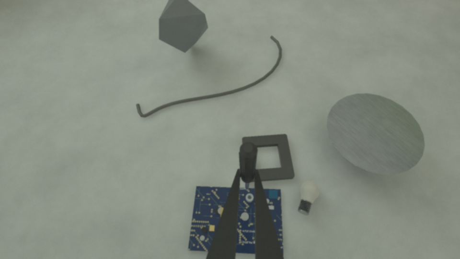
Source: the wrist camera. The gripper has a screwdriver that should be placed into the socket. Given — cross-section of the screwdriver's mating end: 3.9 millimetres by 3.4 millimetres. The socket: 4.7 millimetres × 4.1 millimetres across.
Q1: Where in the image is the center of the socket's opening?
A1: (249, 197)

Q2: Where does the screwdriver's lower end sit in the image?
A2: (247, 187)

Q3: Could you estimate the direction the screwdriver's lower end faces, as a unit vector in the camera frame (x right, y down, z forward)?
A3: [0.03, 0.47, 0.88]

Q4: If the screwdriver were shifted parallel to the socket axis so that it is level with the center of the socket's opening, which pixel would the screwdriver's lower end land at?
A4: (246, 195)

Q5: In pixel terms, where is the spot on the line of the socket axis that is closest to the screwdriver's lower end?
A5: (250, 189)

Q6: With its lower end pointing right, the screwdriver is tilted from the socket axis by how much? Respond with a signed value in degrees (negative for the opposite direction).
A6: 0.0

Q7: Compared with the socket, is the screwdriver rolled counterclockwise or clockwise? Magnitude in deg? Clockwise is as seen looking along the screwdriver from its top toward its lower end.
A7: Can't tell exactly from this view: somewhere between 35.0 degrees clockwise and 28.0 degrees counterclockwise. I'd look again from closer, or from another side.

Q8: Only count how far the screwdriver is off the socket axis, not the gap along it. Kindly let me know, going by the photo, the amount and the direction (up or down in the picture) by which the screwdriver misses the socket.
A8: Up, 2 mm

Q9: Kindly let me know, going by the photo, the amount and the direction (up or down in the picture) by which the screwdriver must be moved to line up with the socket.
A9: Down, 2 mm

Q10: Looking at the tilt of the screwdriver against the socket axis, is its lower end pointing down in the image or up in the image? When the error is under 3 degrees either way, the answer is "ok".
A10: ok

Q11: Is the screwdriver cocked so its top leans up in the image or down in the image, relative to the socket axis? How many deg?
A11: 1.3 degrees down
